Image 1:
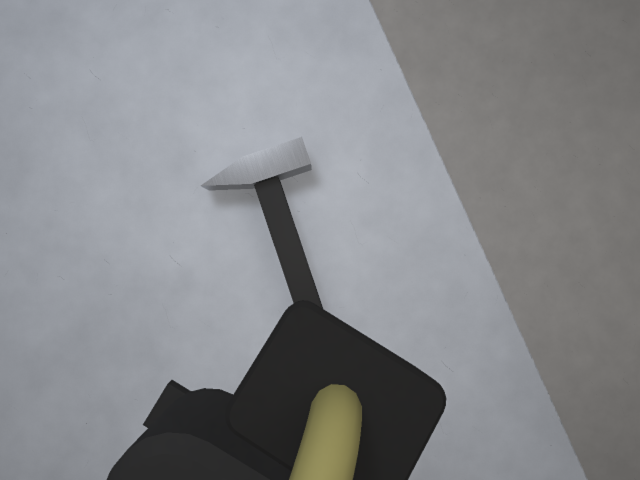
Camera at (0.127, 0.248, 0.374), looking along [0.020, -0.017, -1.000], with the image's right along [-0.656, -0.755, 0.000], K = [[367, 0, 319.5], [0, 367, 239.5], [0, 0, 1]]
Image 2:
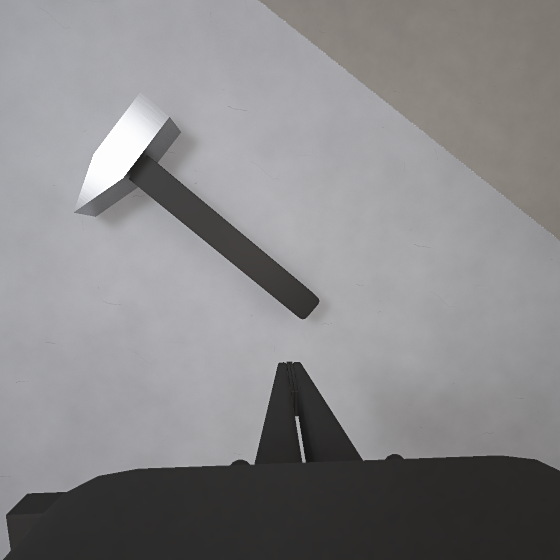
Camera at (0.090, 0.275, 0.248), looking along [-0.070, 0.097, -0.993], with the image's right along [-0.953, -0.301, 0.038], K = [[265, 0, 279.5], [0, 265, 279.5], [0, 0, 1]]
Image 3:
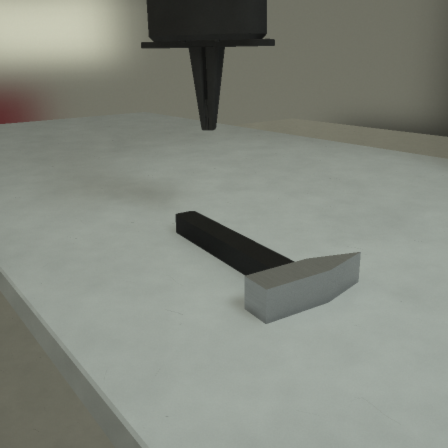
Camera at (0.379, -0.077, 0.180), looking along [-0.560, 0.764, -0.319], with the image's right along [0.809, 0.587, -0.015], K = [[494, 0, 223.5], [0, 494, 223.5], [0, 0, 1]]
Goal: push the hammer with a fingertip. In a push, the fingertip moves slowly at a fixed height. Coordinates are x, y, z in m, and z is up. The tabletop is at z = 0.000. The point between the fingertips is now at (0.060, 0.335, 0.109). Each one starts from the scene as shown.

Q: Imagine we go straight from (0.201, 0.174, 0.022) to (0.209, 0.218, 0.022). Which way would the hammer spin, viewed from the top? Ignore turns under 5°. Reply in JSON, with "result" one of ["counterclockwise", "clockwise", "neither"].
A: {"result": "neither"}

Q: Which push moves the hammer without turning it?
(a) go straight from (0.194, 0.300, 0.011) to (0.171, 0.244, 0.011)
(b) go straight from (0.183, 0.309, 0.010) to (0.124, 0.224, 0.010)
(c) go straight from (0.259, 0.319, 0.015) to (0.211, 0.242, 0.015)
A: (c)

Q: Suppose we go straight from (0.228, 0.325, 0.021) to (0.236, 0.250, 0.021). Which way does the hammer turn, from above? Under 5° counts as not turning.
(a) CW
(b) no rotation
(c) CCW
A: a

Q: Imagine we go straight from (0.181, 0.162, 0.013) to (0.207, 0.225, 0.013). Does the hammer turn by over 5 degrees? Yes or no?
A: No

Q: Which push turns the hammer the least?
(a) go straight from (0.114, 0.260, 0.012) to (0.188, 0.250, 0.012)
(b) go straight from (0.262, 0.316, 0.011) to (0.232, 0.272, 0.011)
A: (b)

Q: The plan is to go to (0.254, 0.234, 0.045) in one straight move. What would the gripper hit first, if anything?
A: Nothing
